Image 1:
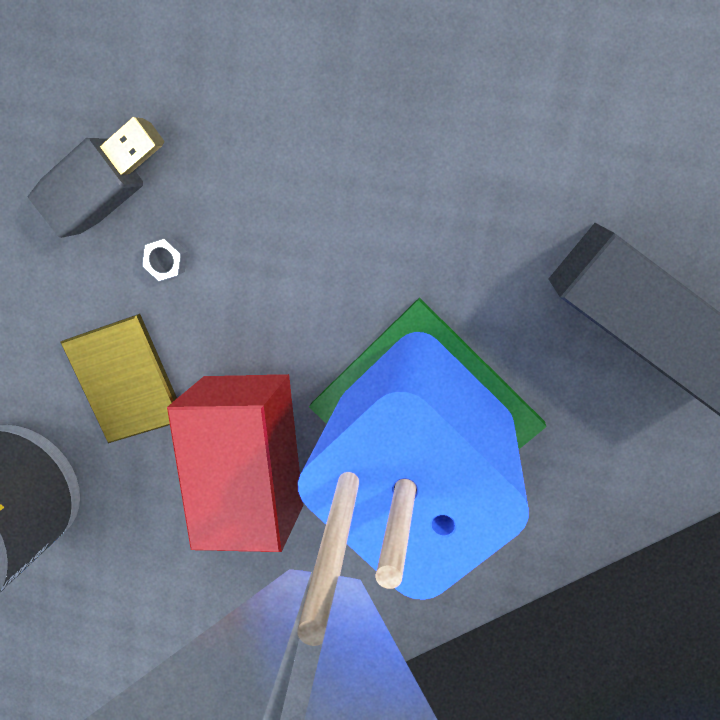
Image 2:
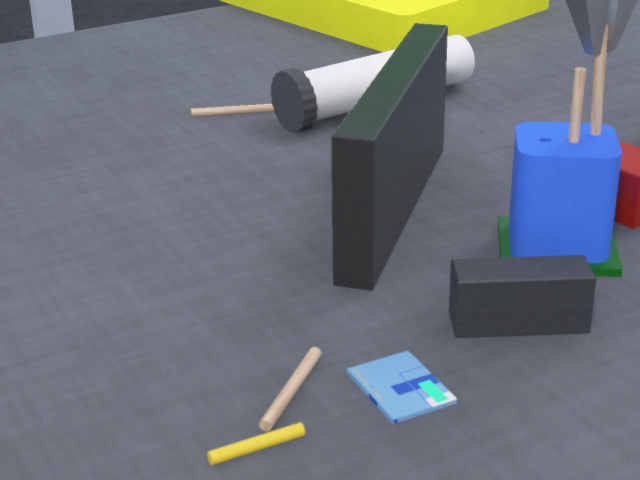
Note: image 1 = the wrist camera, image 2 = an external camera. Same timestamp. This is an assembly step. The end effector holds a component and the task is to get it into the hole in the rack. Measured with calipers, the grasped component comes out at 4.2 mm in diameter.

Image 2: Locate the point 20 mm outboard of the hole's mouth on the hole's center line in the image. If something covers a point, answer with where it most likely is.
(549, 91)
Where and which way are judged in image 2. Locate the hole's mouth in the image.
(545, 139)
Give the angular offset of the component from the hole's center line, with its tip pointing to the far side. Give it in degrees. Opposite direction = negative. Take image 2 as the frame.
2
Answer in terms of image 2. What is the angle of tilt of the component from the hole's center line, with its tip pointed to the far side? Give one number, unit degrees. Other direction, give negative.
2
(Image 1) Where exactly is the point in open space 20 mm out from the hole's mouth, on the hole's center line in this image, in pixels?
(438, 587)
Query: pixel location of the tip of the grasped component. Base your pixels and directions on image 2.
(595, 133)
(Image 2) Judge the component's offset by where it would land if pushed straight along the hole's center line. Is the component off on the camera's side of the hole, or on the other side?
the other side
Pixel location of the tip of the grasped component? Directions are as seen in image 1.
(348, 481)
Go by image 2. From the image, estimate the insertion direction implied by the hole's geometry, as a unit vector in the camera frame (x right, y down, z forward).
[0.02, 0.88, 0.47]
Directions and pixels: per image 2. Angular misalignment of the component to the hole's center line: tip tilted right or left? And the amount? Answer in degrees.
right, 2 degrees
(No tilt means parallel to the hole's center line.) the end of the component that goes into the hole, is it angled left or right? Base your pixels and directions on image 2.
right
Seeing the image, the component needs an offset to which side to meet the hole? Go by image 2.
The left
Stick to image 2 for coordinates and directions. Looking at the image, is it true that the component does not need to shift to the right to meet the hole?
Yes
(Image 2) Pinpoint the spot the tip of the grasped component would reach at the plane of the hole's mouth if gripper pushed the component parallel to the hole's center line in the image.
(595, 133)
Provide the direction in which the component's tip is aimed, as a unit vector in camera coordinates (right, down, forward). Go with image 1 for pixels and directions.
[0.10, -0.30, 0.95]
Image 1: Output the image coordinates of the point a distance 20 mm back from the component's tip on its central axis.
(335, 535)
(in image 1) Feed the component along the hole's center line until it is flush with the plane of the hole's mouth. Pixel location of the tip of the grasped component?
(348, 480)
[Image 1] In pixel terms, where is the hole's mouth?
(443, 526)
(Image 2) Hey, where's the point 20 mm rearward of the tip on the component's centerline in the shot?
(598, 85)
